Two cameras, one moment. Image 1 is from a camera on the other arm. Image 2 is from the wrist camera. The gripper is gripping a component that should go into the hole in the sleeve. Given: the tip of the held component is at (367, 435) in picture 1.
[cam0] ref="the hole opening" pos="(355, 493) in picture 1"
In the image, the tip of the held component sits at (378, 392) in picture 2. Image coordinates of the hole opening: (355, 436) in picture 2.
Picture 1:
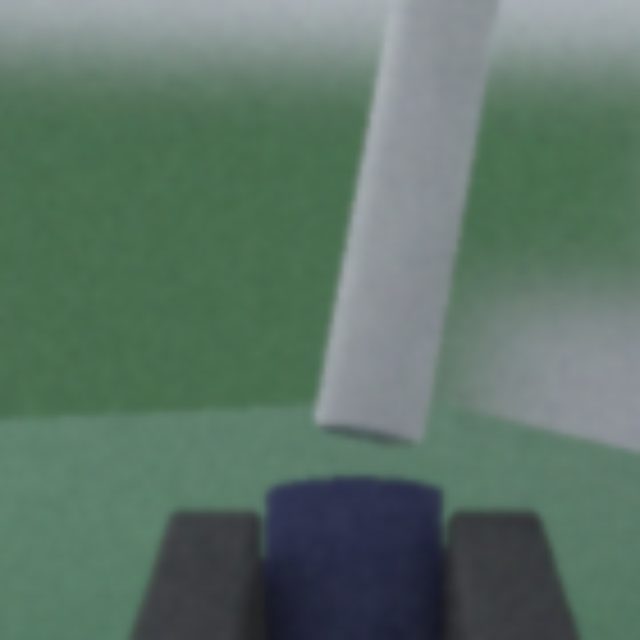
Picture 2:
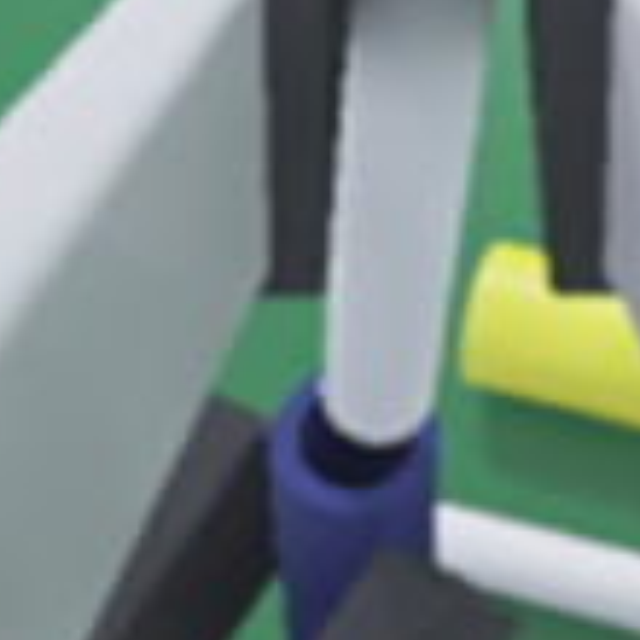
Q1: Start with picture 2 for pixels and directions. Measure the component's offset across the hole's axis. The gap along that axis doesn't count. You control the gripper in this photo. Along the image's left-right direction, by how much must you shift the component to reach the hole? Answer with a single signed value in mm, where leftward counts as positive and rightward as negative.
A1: +2.3 mm
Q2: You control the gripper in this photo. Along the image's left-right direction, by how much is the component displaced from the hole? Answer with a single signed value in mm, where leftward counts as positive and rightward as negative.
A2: -2.3 mm
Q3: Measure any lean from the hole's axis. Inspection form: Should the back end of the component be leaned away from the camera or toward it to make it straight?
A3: The back end should be leaned 10.9° away from the camera.
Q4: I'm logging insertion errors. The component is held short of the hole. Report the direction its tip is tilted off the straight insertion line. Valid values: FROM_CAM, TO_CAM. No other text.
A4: FROM_CAM
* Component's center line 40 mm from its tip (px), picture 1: (438, 42)
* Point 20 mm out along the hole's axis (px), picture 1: (355, 290)
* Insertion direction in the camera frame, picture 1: [0.00, 0.97, -0.22]
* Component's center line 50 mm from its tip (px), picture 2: (411, 103)
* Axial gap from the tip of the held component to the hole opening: 6.0 mm
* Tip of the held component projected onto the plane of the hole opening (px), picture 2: (378, 430)
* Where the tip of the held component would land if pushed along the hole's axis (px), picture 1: (368, 497)
